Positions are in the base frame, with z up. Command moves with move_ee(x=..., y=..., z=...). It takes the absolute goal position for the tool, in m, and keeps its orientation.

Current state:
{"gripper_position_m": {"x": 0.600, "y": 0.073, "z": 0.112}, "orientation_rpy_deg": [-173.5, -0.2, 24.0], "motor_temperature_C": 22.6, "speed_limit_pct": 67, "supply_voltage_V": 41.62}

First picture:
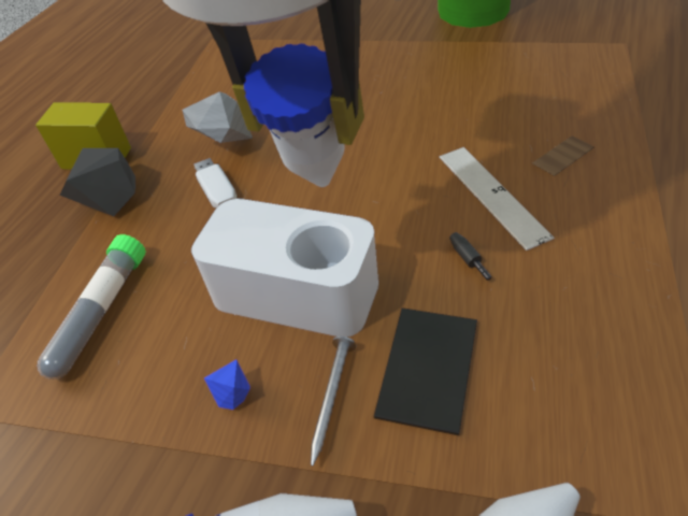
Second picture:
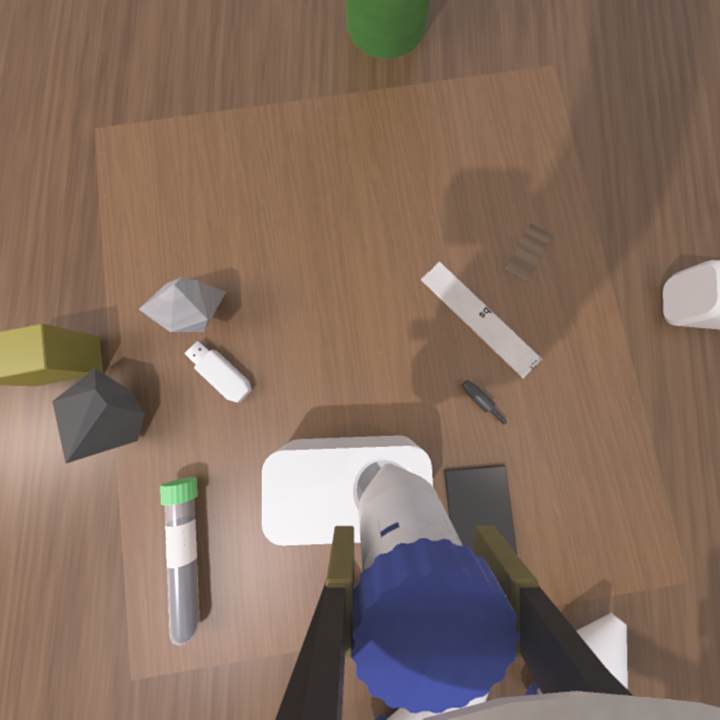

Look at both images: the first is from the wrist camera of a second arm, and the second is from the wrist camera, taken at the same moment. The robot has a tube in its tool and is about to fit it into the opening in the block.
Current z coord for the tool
0.112
